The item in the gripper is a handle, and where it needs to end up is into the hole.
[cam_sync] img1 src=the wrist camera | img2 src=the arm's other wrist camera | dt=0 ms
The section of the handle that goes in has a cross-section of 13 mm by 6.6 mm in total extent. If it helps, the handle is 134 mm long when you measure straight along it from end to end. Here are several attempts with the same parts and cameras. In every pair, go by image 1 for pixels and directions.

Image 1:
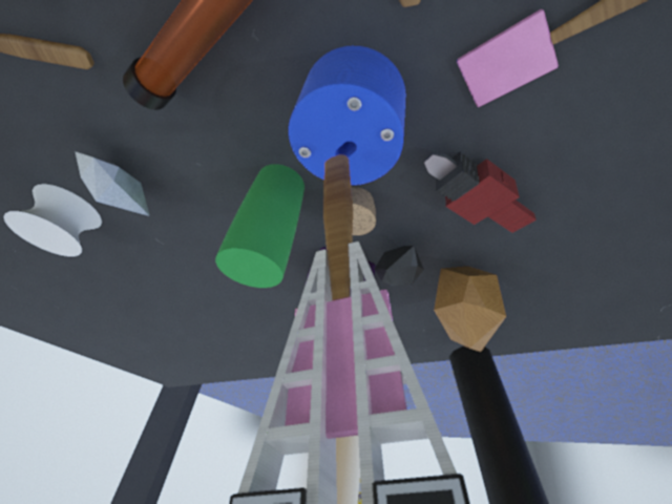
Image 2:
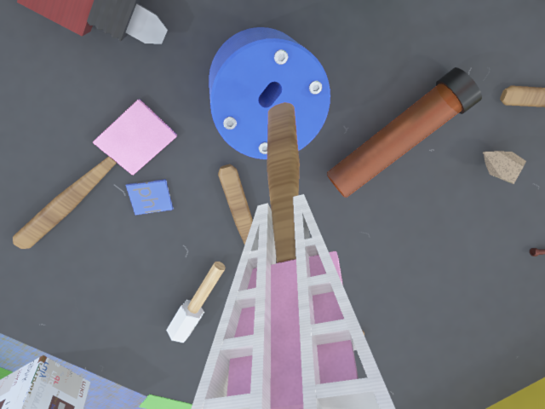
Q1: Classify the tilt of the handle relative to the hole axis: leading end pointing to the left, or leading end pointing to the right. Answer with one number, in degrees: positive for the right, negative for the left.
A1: -7
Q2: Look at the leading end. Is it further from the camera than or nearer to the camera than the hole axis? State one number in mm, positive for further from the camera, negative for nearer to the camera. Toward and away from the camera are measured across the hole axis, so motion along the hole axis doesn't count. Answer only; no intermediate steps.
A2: -2
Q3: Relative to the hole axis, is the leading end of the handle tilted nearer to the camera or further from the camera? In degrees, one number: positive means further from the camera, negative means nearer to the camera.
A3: 12
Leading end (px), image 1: (336, 159)
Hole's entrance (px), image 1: (345, 150)
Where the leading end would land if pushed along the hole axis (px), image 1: (339, 145)
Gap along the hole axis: 12 mm

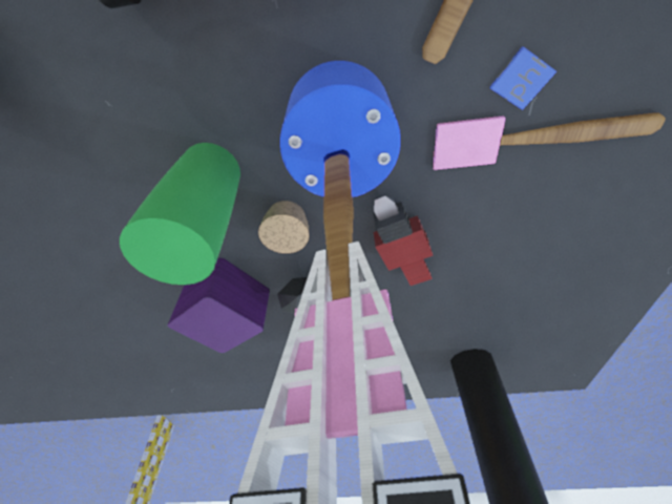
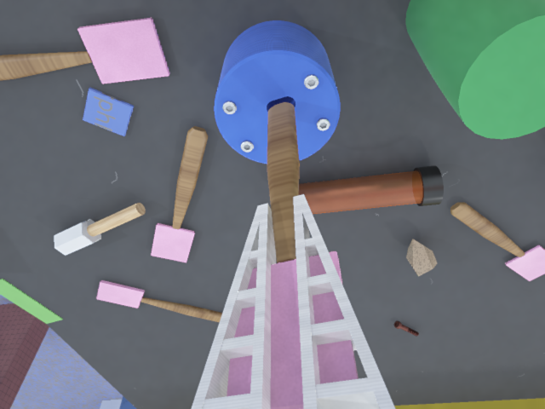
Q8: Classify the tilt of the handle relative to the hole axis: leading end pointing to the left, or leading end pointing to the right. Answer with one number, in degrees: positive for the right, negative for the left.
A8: 0
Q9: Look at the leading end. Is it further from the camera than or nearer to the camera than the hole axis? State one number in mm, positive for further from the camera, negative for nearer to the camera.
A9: 0
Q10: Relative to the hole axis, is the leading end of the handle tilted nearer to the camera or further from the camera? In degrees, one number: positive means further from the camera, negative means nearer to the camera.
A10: 0
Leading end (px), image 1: (336, 159)
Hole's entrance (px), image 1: (336, 158)
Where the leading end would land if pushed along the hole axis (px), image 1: (336, 158)
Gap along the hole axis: 1 mm

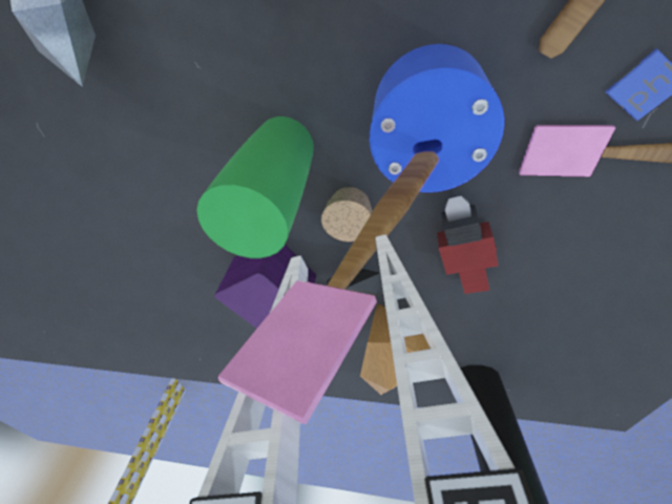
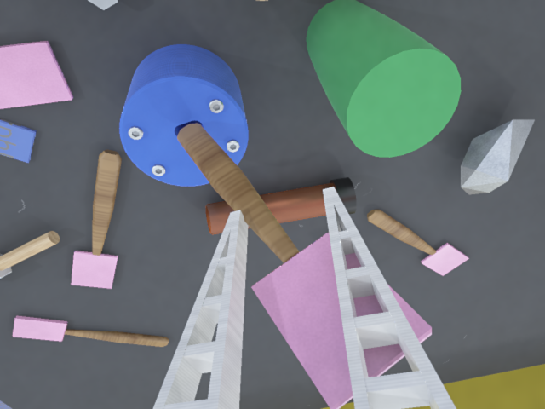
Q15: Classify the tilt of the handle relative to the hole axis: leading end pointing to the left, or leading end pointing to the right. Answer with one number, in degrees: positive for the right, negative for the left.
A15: 21
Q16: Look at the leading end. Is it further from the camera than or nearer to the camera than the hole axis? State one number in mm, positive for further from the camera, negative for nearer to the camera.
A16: 2
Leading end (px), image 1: (428, 155)
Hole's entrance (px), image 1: (427, 148)
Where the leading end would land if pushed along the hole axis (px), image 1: (427, 152)
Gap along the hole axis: 4 mm
